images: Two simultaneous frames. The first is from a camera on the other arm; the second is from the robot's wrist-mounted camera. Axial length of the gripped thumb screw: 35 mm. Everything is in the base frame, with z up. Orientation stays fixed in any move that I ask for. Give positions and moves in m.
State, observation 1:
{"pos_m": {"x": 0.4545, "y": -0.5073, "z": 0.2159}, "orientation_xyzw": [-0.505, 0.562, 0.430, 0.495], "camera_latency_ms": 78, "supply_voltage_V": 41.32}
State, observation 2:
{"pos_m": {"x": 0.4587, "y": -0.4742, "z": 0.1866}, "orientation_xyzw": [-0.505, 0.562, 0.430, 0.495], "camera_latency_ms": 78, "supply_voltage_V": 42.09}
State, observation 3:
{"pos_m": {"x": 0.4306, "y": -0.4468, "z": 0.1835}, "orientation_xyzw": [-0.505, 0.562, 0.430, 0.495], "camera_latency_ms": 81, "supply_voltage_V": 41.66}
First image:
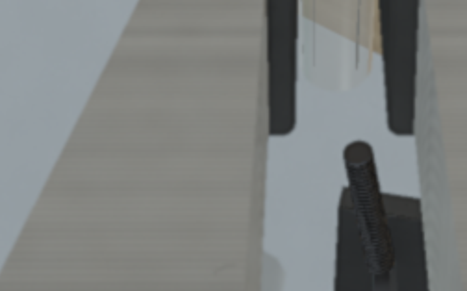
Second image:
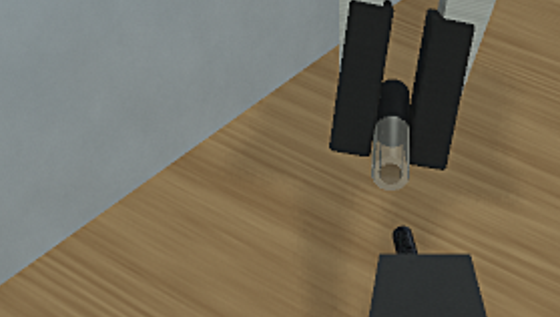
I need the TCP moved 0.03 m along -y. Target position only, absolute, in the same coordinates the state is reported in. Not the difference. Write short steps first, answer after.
Now at {"x": 0.4306, "y": -0.4468, "z": 0.1835}
Move by {"x": 0.0000, "y": -0.0300, "z": 0.0000}
x: 0.4306 + 0.0000 = 0.4306
y: -0.4468 - 0.0300 = -0.4768
z: 0.1835 + 0.0000 = 0.1835
So: {"x": 0.4306, "y": -0.4768, "z": 0.1835}
